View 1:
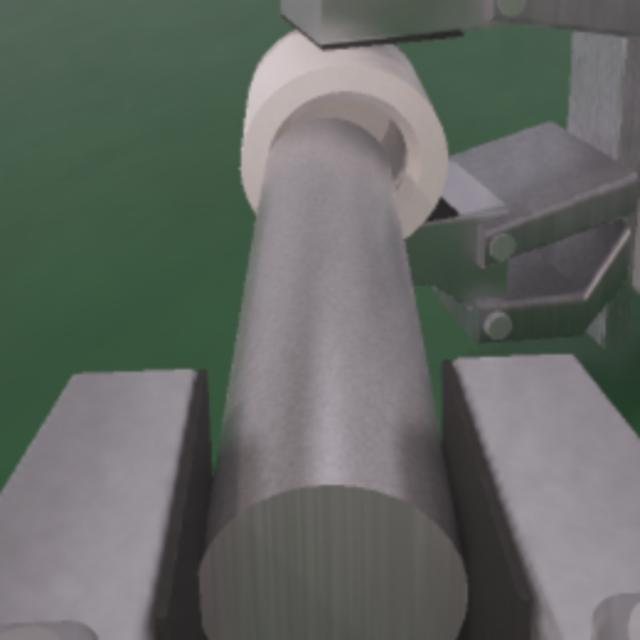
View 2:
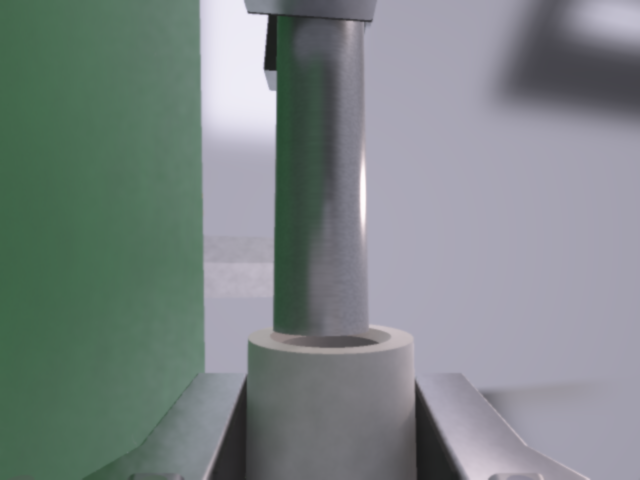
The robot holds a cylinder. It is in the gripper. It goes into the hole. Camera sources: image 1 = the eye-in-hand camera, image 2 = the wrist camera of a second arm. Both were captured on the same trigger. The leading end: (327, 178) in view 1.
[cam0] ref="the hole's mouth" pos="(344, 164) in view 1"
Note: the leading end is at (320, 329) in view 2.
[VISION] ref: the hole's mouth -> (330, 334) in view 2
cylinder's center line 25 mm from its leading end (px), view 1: (328, 265)
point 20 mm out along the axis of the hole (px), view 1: (355, 228)
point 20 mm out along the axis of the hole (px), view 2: (330, 227)
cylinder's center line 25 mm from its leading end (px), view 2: (320, 201)
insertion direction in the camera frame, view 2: [0.00, 1.00, -0.08]
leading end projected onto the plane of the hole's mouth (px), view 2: (320, 332)
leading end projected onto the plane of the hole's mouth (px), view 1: (327, 176)
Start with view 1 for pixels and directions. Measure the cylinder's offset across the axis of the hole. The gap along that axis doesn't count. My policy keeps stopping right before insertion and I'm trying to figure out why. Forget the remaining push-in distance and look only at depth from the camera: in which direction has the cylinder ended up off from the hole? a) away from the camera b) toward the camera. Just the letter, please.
a
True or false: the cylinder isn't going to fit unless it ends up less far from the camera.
True
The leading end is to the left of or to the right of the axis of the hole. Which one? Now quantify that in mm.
2.7 mm left
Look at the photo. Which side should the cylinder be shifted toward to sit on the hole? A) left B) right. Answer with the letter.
B
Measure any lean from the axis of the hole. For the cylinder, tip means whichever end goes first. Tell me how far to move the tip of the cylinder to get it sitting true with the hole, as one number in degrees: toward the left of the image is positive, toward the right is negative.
2°
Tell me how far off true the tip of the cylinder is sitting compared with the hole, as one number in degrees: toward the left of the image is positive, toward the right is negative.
-2°
